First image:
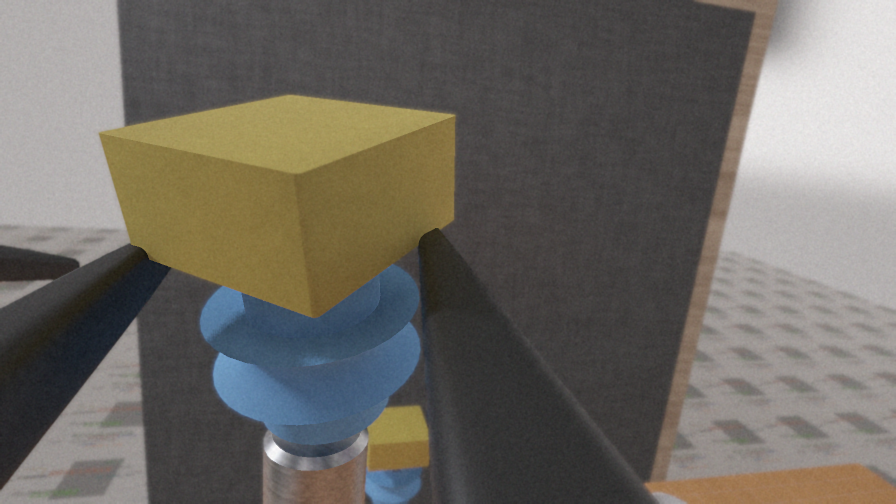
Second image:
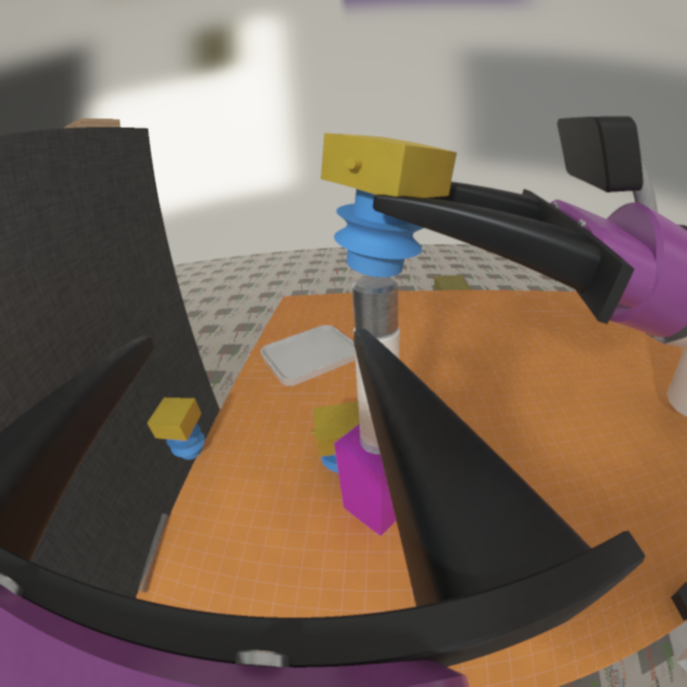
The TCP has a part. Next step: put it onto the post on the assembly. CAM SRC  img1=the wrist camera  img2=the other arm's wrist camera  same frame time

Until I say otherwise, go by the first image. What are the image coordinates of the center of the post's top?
(317, 429)

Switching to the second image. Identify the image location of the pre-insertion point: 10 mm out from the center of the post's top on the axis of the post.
(374, 264)

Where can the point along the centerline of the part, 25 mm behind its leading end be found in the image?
(381, 221)

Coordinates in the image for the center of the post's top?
(374, 281)

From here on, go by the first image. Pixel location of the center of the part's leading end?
(326, 396)

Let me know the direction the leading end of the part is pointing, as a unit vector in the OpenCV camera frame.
[-0.01, 0.90, 0.44]

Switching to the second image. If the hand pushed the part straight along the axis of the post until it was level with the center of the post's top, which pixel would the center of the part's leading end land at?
(375, 280)

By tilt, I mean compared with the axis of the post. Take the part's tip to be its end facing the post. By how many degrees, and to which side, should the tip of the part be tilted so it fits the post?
10° to the right

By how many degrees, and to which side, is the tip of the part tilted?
10° to the left

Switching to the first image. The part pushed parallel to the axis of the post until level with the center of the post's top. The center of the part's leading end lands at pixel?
(325, 429)

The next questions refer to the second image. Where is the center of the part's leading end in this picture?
(374, 264)

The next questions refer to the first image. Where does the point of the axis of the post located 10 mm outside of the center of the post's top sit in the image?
(318, 393)

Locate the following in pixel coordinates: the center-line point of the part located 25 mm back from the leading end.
(316, 311)

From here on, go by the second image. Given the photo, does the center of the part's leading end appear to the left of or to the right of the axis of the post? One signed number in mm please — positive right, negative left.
+0.3

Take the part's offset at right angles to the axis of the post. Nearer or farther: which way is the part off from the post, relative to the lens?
Farther

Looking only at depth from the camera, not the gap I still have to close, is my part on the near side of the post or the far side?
It's on the far side.

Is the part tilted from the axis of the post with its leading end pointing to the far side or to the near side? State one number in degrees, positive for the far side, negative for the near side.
+7

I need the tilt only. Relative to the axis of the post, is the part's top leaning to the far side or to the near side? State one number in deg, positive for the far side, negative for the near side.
-7
